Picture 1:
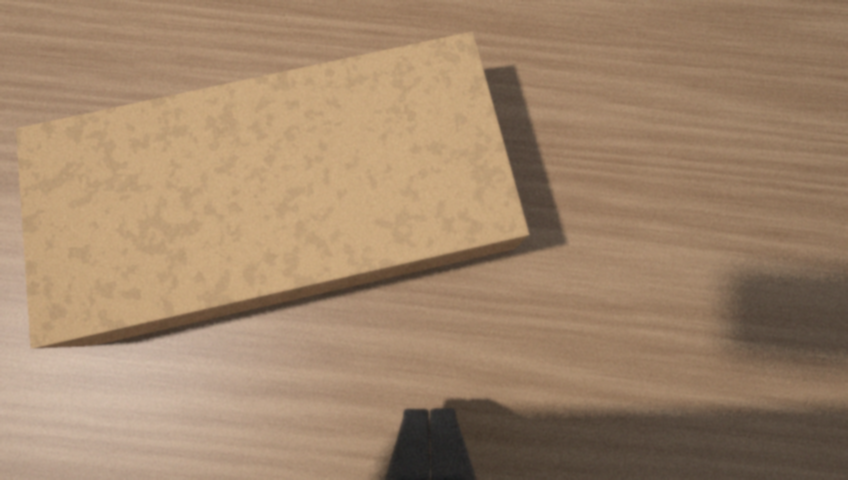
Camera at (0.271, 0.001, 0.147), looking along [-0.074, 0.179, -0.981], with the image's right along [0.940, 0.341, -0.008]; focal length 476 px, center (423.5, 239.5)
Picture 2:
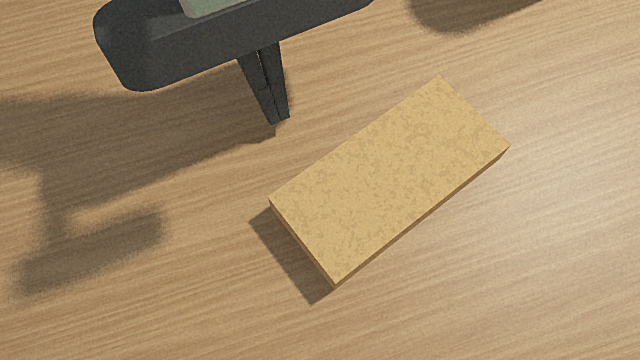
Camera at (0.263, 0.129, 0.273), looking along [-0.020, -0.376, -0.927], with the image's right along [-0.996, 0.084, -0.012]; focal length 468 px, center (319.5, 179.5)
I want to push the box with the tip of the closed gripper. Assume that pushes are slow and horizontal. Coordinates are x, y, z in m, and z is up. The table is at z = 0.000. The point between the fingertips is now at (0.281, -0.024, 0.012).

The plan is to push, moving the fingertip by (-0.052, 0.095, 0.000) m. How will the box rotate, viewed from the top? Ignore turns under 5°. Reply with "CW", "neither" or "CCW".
CCW
